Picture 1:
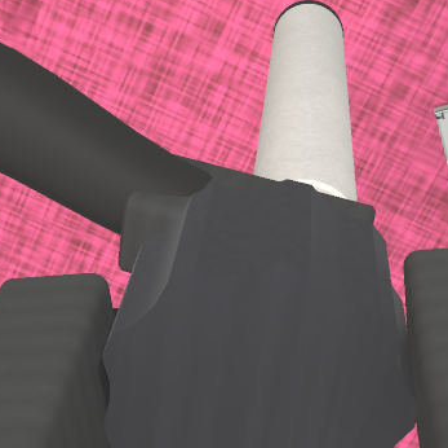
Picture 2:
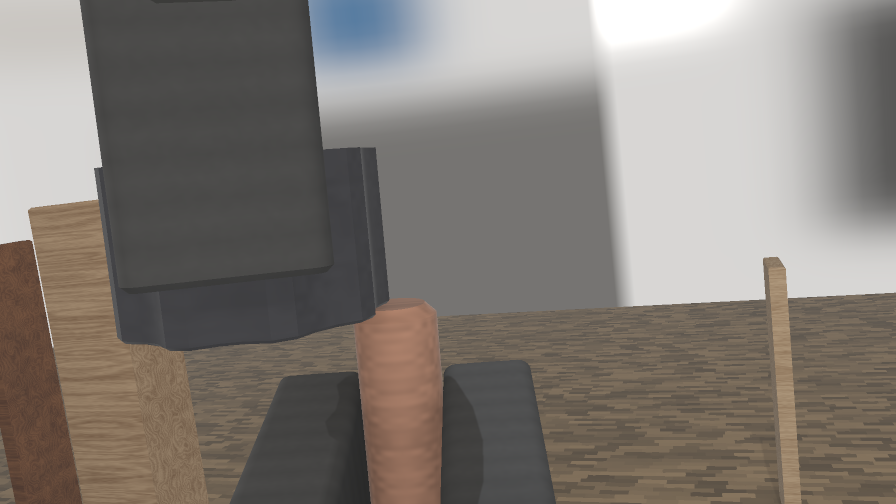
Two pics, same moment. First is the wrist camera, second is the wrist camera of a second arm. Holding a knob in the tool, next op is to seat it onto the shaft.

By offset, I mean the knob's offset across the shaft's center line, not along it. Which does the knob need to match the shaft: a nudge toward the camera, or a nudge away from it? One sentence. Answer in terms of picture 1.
It needs a nudge away from the camera.

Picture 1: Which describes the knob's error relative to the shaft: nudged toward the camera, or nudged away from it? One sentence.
It's nudged toward the camera.

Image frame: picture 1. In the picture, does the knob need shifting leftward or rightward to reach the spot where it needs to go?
It needs shifting rightward.
